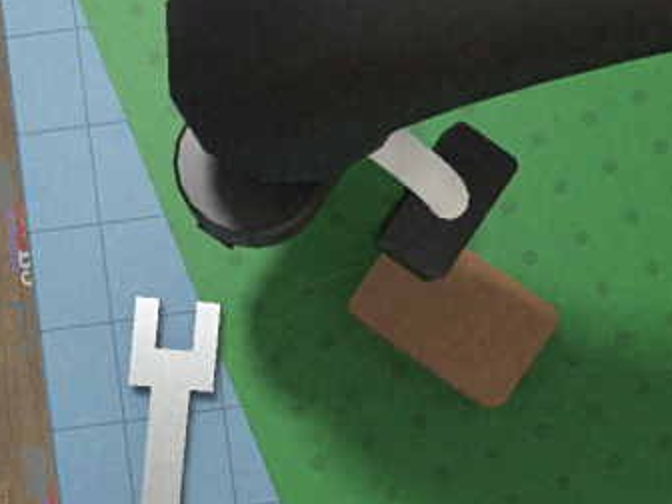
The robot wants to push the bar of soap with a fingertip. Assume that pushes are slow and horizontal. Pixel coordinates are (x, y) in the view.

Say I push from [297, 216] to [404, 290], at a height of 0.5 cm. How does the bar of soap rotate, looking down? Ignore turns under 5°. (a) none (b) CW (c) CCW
a
